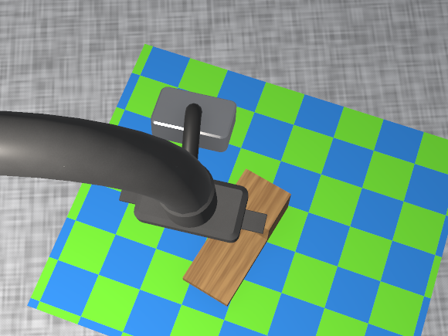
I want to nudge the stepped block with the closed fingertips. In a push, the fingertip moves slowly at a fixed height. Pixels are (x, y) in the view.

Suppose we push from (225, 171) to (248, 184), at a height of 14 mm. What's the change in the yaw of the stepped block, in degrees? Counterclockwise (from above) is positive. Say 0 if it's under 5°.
-18
